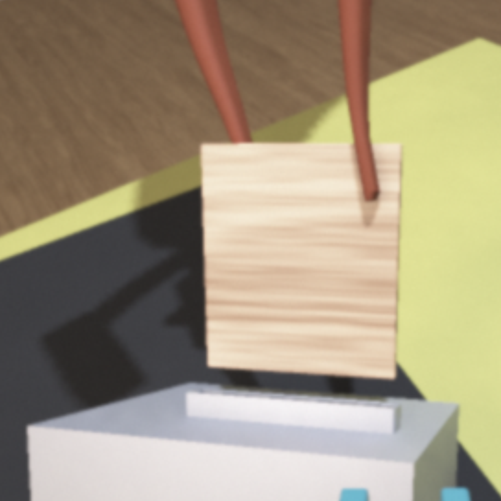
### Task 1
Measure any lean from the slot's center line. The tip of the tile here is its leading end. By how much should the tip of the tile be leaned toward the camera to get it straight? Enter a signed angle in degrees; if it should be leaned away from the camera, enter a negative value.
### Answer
3°

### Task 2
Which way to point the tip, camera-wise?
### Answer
Toward the camera.

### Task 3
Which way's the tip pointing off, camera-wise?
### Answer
Away from the camera.

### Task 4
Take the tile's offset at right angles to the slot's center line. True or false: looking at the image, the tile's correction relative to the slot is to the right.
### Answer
False

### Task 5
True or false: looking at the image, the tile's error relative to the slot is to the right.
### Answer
True
